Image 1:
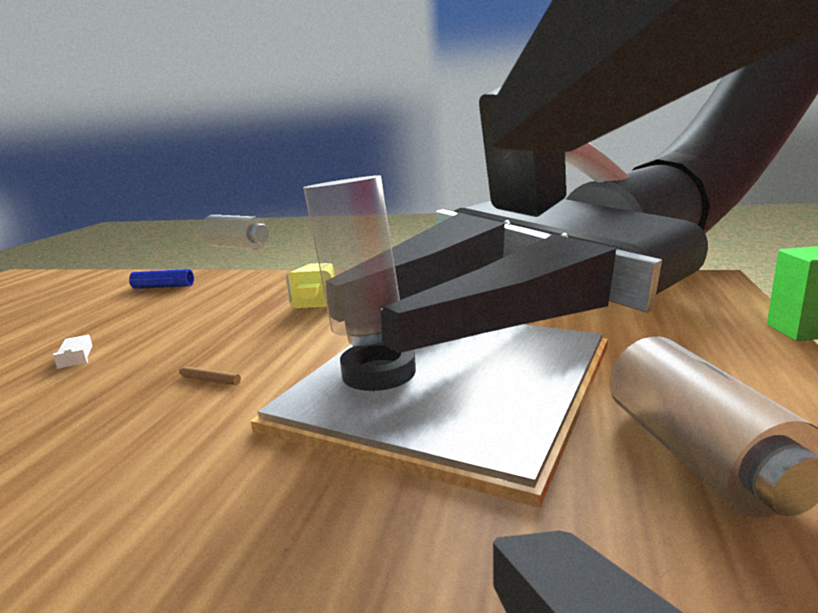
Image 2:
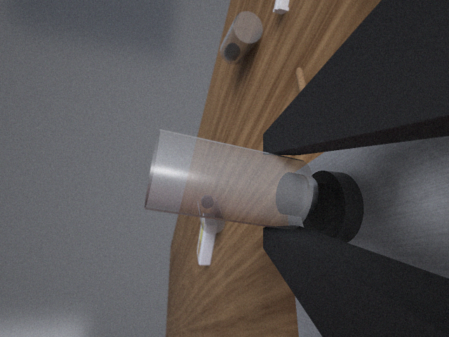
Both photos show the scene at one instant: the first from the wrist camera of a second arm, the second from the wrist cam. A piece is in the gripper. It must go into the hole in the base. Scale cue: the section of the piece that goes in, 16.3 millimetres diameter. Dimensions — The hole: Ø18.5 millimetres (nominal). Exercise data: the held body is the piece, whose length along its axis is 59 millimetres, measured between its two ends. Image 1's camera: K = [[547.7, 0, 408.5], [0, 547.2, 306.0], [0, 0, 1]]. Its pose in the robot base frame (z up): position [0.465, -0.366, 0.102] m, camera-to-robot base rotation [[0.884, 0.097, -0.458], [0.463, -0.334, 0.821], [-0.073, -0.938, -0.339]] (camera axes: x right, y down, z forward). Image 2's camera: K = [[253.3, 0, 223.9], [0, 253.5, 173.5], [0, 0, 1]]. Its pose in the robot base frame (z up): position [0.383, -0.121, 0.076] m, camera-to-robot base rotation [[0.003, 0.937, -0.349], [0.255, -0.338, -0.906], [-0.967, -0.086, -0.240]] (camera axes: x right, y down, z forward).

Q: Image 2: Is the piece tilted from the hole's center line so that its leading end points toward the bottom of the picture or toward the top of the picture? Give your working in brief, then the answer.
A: Leading end at (307, 196)
50 mm back along its center line: (180, 174)
If it were straight, that would be at (178, 187)
The difference has a component of 13.7 px toward the top of the picture
At about 2.9 px/mm, that's 13.7 / 2.9 = 4.7 mm
Its back end leans asin(4.7 / 50) = 5° that way, so its leading end points toward the bottom of the picture
Answer: Down
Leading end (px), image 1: (369, 339)
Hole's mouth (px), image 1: (377, 355)
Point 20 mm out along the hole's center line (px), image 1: (372, 305)
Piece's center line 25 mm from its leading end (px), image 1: (358, 275)
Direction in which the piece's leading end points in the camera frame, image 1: [0.14, 0.95, 0.27]
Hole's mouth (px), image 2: (319, 206)
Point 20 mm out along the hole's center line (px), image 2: (273, 203)
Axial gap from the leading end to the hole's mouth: 5.7 mm
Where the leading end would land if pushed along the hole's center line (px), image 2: (320, 197)
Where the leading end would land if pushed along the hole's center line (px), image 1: (371, 352)

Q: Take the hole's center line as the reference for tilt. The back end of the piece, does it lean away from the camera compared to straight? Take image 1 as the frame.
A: Yes

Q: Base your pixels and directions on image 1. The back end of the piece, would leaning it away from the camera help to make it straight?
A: No

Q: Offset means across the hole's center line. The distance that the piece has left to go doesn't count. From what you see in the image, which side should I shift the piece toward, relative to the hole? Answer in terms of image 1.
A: The right

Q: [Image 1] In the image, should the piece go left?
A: No
